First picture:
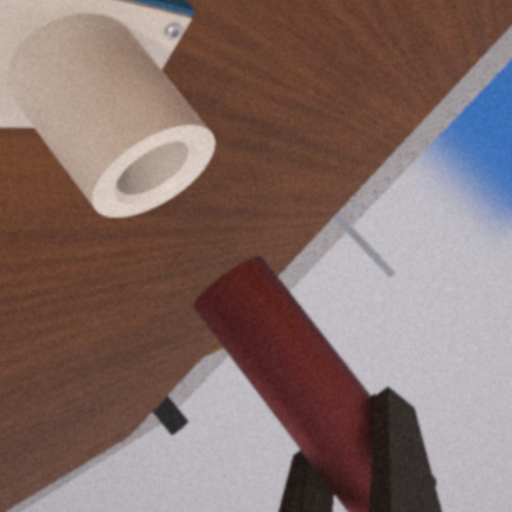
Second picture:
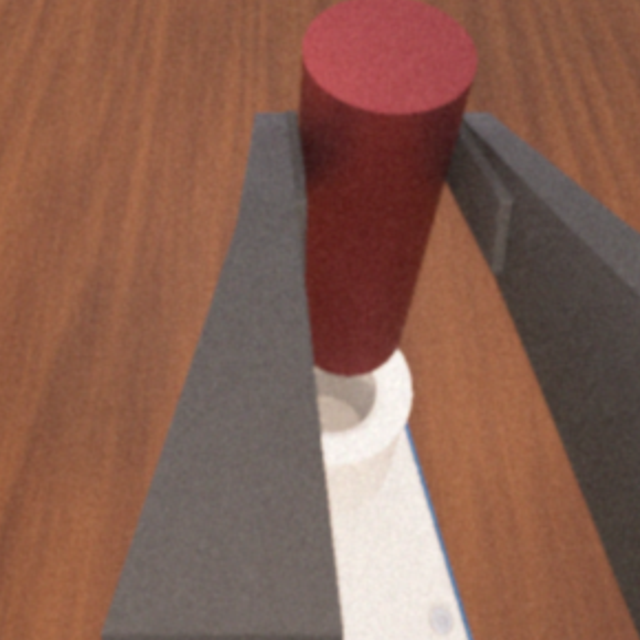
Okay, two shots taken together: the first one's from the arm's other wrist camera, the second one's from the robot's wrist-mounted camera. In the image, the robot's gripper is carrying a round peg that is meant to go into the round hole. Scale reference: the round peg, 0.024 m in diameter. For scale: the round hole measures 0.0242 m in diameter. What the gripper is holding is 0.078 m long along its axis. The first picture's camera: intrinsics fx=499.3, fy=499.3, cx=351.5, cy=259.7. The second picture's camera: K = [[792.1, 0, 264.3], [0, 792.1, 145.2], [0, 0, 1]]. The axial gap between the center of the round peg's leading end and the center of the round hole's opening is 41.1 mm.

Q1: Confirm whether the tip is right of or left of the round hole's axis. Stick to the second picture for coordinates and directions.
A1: Right

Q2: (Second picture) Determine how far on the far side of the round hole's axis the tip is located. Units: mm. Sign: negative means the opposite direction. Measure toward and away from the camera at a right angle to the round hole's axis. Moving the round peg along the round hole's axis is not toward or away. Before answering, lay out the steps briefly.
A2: The second picture: tip at [345, 323], round hole at [330, 383]
The first picture: tip at [229, 282], round hole at [157, 173]
Let g be the gap along the axis, d the offset away from the second picture's camera, and s the offset to the right in the second picture
s ≈ 1.3 mm
In the second picture it looks 12.5 mm out along the axis: 0.42 g + 0.91 d - 0.01 s = 12.5
In the first picture it looks 35.0 mm out along the axis: 0.9 g + 0.42 d + 0.14 s = 35.0
Solving: g = 41.1 mm, d = -5.2 mm
Final answer: -5.2
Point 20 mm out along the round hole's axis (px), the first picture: [196, 224]
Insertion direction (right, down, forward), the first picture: [-0.62, -0.77, 0.10]
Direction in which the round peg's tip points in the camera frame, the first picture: [-0.62, -0.77, 0.10]
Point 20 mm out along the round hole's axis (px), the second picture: [336, 347]
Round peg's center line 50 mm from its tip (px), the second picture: [369, 176]
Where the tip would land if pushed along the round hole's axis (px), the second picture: [332, 402]
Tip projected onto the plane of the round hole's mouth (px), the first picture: [145, 173]

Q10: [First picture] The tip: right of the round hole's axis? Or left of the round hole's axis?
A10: Left
